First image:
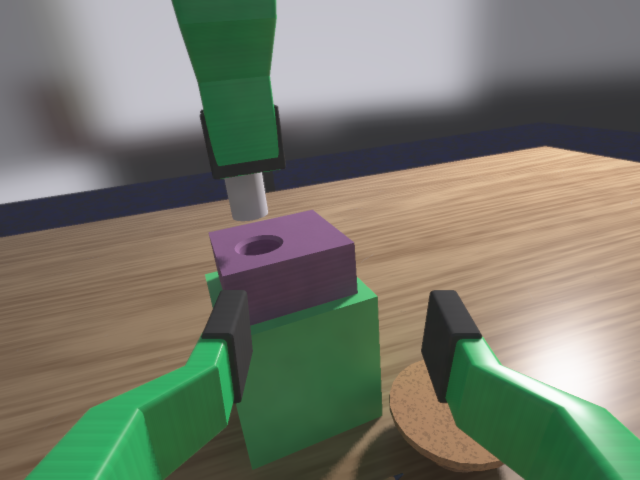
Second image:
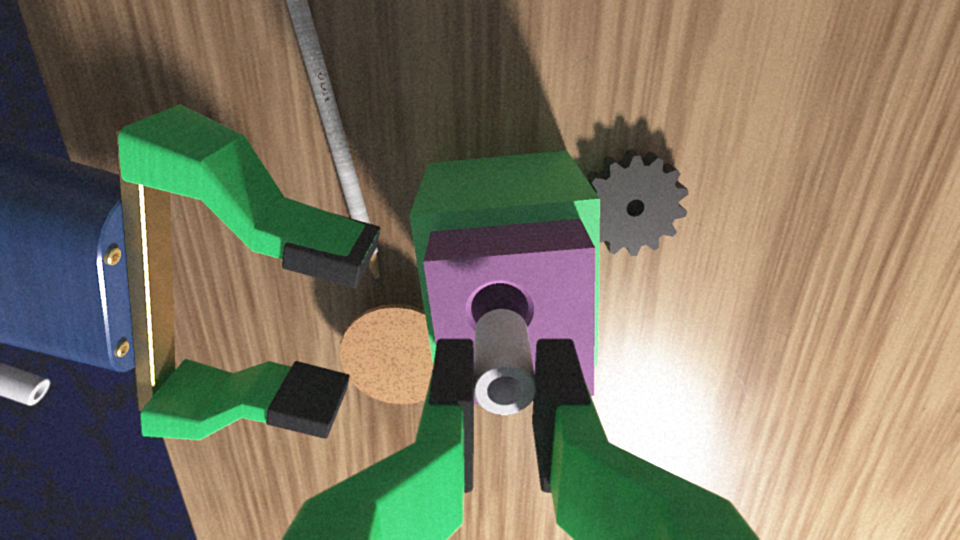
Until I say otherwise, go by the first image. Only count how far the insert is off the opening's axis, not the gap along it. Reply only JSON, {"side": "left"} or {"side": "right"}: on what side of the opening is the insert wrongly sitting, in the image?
{"side": "left"}
